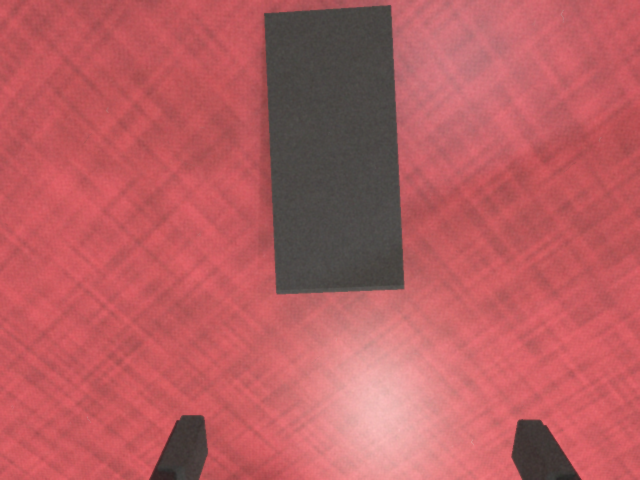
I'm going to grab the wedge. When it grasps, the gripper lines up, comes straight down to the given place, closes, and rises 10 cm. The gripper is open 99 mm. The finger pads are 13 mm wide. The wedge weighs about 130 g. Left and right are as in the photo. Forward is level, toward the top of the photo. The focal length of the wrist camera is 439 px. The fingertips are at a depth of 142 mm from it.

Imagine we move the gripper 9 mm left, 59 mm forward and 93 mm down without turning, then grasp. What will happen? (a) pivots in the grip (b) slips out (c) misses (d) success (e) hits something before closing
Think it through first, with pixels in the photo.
Open fingertips: (228, 192) and (434, 193)
Their height above the table: 3 mm
Way in: clear.
The fingers overlap it by 31 mm from their tips.
Width at the pads: 53 mm
Once gripped, the pads press on it head-on.
Weight: about 130 g
Center of mass: (335, 184), 7 mm horizontally from the middle of where it's gripped
The pads can hold that.
Answer: d
